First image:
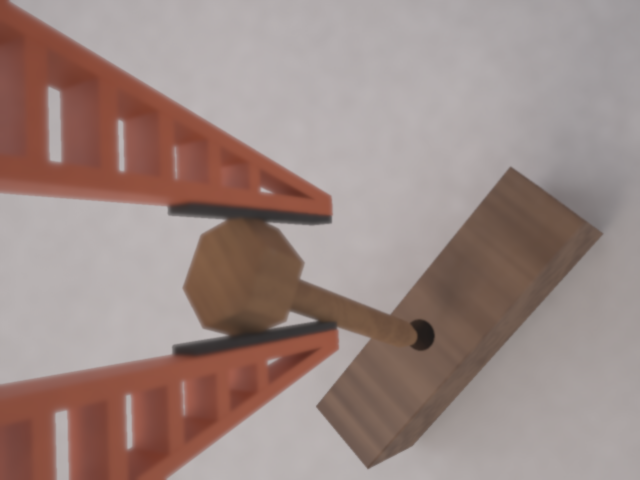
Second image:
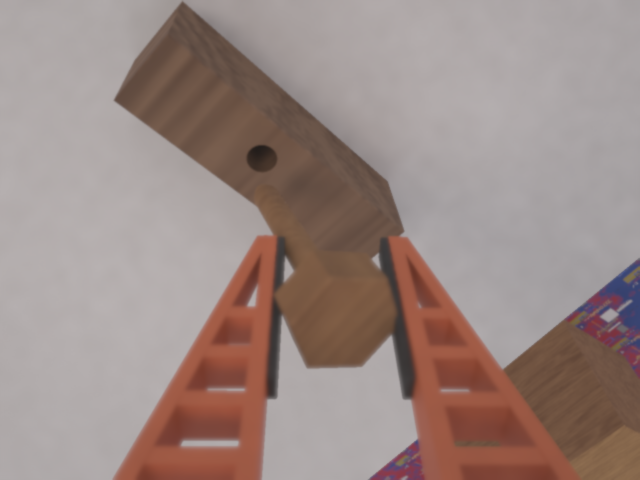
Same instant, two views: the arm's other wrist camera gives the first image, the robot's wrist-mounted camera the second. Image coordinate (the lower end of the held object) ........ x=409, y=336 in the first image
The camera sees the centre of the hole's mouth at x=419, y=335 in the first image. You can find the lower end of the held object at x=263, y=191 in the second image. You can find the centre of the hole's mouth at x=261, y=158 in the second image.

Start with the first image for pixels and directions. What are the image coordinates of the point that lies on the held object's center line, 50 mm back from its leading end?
x=274, y=287
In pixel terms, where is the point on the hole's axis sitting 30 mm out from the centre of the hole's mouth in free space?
x=369, y=341
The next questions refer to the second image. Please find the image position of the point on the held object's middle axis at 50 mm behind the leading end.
x=322, y=286
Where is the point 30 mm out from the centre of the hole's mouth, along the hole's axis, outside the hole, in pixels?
x=261, y=217
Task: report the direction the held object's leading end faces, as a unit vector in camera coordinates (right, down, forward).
[-0.31, -0.44, 0.84]
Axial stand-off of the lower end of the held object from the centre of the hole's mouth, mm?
13 mm
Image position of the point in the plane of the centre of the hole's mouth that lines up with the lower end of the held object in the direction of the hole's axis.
x=263, y=167
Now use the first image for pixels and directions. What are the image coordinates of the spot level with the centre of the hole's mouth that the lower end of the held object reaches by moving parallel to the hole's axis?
x=429, y=334
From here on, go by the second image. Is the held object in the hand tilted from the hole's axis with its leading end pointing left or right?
left
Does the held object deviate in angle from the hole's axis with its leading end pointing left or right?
left
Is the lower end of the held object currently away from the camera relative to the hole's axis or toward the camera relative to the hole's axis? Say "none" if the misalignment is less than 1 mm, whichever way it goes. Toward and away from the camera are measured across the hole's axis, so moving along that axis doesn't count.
away
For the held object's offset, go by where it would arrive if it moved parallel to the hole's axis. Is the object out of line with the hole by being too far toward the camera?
No
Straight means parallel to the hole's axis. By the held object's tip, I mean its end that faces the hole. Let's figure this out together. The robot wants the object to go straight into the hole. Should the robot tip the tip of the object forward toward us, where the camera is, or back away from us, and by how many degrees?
Forward toward us, 9 degrees.
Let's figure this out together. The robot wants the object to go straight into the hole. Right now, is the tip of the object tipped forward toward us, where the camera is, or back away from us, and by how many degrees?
Back away from us, 9 degrees.
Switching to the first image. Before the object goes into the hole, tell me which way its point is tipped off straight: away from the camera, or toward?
Toward
